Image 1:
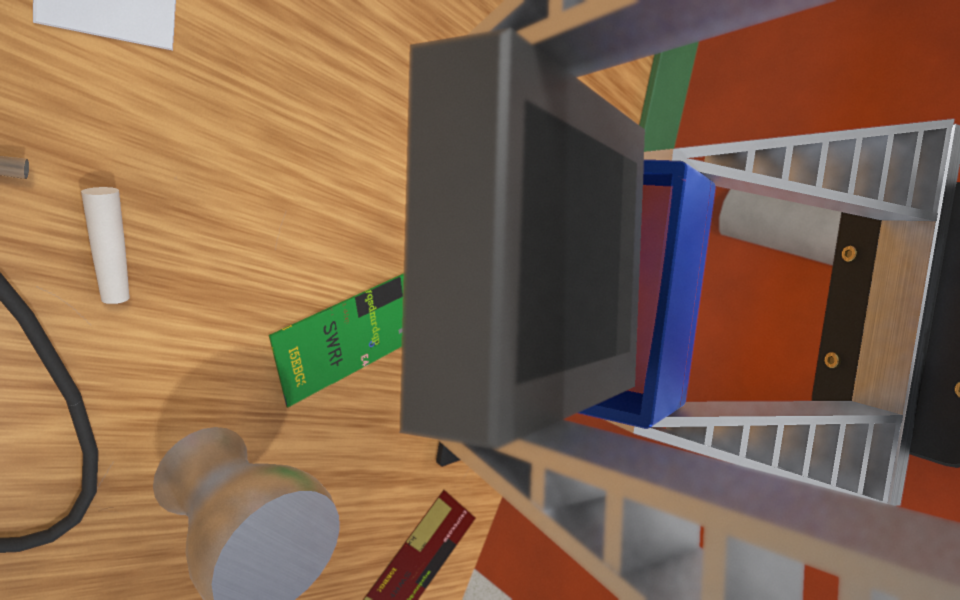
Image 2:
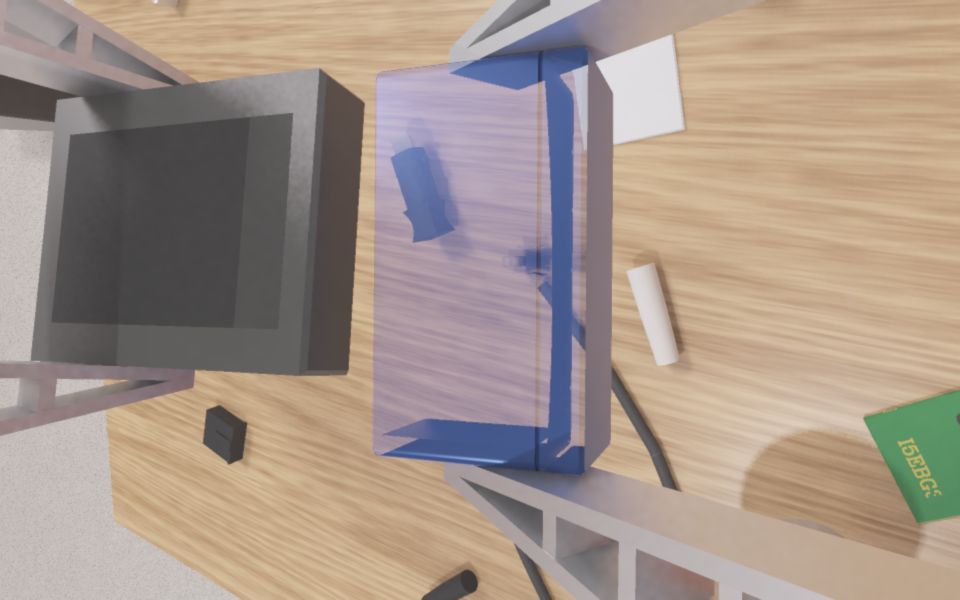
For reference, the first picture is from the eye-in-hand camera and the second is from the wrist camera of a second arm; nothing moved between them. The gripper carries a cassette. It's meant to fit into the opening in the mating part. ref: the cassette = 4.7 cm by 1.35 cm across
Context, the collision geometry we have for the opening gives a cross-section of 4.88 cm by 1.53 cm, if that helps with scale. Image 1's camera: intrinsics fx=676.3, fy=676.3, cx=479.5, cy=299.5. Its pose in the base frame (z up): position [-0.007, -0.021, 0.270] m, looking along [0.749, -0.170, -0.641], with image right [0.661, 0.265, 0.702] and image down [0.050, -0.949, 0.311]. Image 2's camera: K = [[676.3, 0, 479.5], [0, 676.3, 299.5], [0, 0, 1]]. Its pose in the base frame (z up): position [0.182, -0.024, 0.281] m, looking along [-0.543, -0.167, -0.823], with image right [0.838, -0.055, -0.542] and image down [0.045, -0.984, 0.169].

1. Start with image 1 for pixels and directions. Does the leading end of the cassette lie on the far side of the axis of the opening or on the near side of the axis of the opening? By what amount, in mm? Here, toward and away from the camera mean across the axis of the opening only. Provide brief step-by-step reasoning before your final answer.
Image 1: leading end at (605, 258), opening at (619, 291)
Image 2: leading end at (338, 227), opening at (406, 266)
Let g be the gap along the axis, d the offset away from image 1's camera, and s the offset downward in image 1
s ≈ -6.3 mm
In image 1 it looks 2.4 mm out along the axis: 0.31 g + 0.95 d + 0.07 s = 2.4
In image 2 it looks 10.7 mm out along the axis: 0.89 g - 0.45 d + 0.06 s = 10.7
Solving: g = 12.0 mm, d = -0.9 mm
Answer: near side, 0.9 mm
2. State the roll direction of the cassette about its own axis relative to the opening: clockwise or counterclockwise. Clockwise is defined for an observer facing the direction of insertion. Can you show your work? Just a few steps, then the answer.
Across its leading end, its midline runs from (601, 377) to (610, 137)
Matched to the opening, that would run from (590, 376) to (621, 137)
So it's rolled about 5° counterclockwise
Answer: counterclockwise
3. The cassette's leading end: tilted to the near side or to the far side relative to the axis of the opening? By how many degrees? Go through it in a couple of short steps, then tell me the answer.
Leading end at (605, 258)
50 mm back along its center line: (477, 243)
If it were straight, that would be at (473, 244)
The difference has a component of 4.2 px to the near side
At about 6.94 px/mm, that's 4.2 / 6.94 = 0.6 mm
Its back end leans asin(0.6 / 50) = 1° that way, so its leading end points to the far side
Answer: far side, 1°
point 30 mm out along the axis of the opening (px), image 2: (246, 268)
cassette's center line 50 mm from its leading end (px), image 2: (102, 234)
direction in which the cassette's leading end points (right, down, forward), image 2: [0.94, 0.01, -0.34]
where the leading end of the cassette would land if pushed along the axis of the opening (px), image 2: (405, 225)
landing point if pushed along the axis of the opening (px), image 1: (625, 260)
